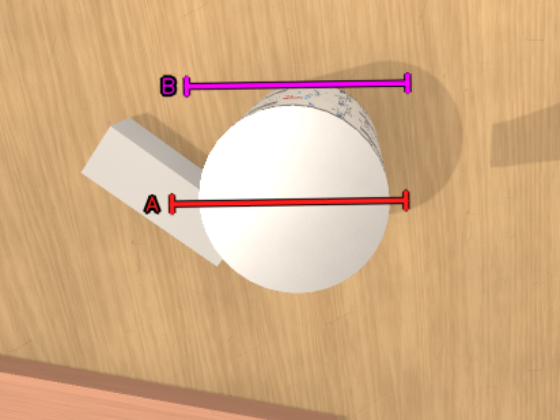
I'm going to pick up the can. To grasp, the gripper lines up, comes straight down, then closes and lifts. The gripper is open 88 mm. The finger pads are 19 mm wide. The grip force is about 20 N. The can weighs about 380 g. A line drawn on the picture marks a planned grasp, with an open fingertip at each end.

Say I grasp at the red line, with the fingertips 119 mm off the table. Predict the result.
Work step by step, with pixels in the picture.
Open fingertips: (172, 204) and (406, 200)
Way in: clear.
Between the pads: nothing. They close 9 mm short of it.
Answer: The fingers miss it, and close on air.
